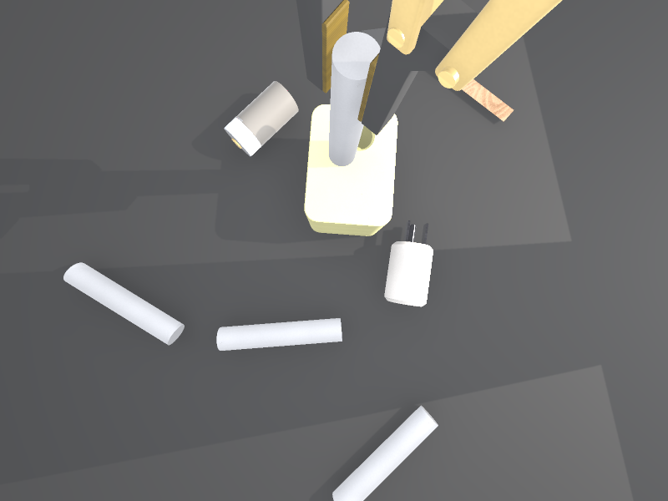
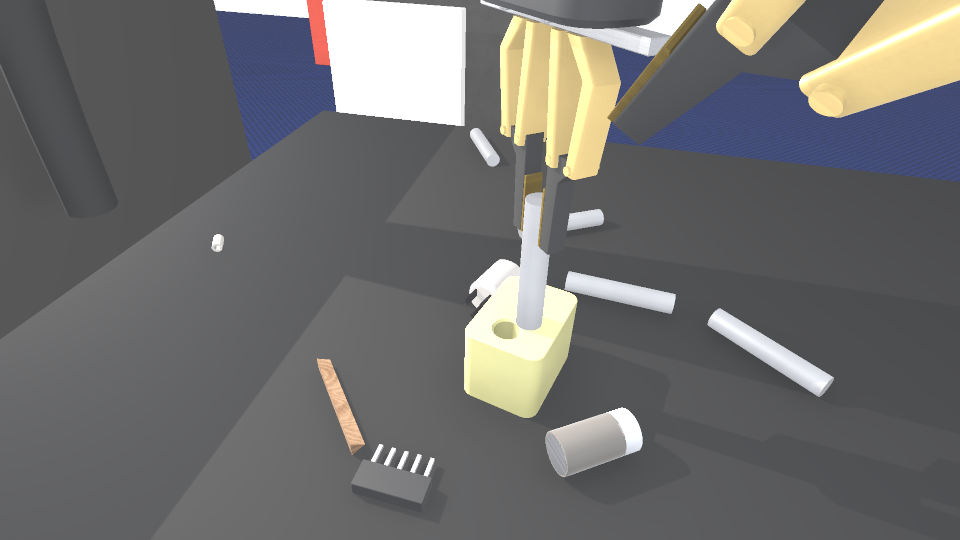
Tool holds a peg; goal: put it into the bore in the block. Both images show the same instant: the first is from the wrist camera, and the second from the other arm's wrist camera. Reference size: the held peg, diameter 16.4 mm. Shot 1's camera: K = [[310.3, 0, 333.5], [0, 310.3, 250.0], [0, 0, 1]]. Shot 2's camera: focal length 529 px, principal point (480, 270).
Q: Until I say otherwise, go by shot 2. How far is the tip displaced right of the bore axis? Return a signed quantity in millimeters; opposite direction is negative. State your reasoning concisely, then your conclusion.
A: Tip at (528, 322), bore at (507, 328)
Gap along the axis ≈ 0.3 mm
Pushed straight in, it lands at (528, 322)
Its miss has a component of 21.0 px right
Scale that way ≈ 1.6 px/mm
Offset = 21.0 / 1.6 = 13.1 mm
Answer: 13.1
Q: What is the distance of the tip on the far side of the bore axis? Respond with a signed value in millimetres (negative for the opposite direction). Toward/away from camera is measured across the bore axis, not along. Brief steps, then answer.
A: Shot 2: tip at (528, 322), bore at (507, 328)
Shot 1: tip at (341, 153), bore at (358, 135)
Let g be the gap along the axis, d the offset away from shot 2's camera, and s the offset to the right in shot 2
s ≈ 13.1 mm
In shot 2 it looks 5.3 mm out along the axis: 0.75 g + 0.67 d - 0.02 s = 5.3
In shot 1 it looks -11.9 mm out along the axis: 0.42 g - 0.8 d - 0.43 s = -11.9
Solving: g = 0.3 mm, d = 8.0 mm
Answer: 8.0
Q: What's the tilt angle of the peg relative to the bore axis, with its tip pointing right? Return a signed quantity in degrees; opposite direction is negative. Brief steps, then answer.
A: Tip at (528, 322)
50 mm back along its center line: (535, 255)
If it were straight, that would be at (536, 256)
The difference has a component of 1.2 px left
At about 1.74 px/mm, that's 1.2 / 1.74 = 0.7 mm
Its top leans asin(0.7 / 50) = 1° that way, so its tip points right
Answer: 1
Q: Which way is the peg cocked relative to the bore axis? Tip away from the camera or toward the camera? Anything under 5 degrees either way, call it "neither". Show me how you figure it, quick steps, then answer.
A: Tip at (528, 322)
50 mm back along its center line: (535, 255)
If it were straight, that would be at (536, 256)
The difference has a component of 0.9 px away from the camera
At about 0.96 px/mm, that's 0.9 / 0.96 = 0.9 mm
Its top leans asin(0.9 / 50) = 1° that way, so its tip points toward the camera
Answer: neither
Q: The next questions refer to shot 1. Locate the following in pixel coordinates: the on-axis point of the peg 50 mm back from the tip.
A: (348, 111)
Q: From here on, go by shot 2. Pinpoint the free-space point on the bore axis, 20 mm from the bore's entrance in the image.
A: (509, 303)
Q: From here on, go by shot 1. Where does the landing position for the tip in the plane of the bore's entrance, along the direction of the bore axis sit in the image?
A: (341, 153)
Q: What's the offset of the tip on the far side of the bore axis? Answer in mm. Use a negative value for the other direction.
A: -12.8
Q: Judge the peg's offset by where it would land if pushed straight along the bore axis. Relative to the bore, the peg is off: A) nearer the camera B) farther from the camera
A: A
